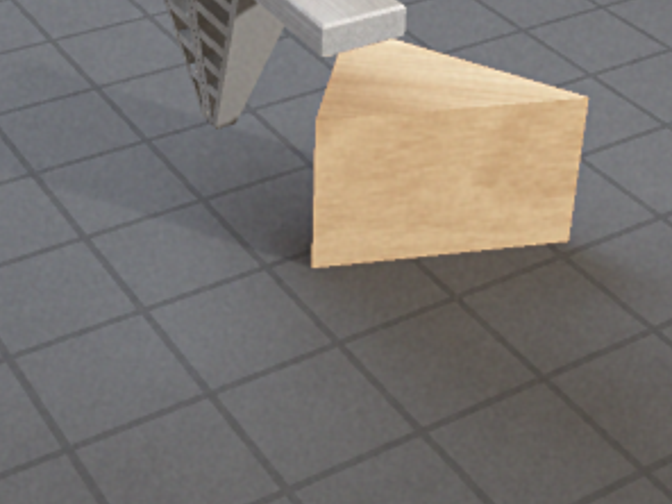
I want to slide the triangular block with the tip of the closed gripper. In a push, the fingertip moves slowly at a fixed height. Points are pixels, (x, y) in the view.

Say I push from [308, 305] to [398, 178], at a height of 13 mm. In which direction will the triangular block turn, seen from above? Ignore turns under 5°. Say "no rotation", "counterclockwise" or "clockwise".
clockwise
